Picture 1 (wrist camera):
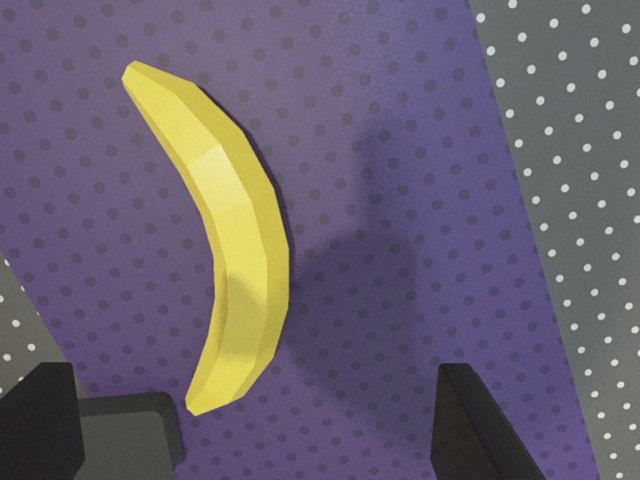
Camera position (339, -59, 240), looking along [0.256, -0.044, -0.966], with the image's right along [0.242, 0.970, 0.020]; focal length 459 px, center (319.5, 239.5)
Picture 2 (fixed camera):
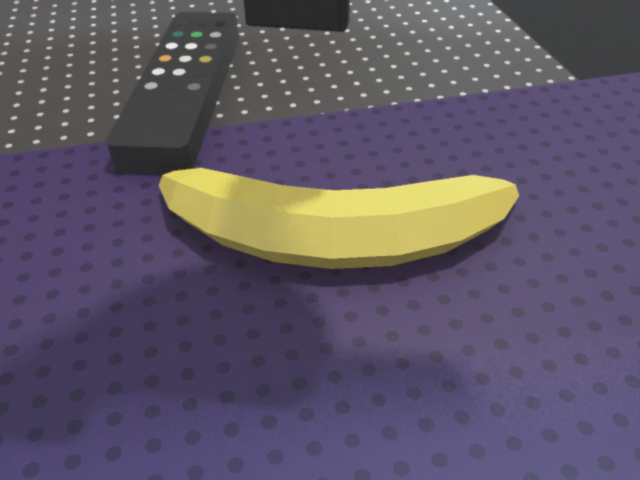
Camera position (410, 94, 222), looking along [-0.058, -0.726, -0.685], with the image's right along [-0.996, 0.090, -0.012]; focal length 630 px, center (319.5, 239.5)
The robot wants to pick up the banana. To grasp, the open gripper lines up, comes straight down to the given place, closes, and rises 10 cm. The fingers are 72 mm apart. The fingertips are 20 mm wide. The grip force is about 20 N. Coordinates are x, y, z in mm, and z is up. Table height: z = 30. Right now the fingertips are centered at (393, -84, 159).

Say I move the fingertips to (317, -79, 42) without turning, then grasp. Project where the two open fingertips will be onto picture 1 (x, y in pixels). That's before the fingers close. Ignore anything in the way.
(159, 74) and (337, 77)

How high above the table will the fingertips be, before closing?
12 mm

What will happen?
A finger hits the banana on the way in.
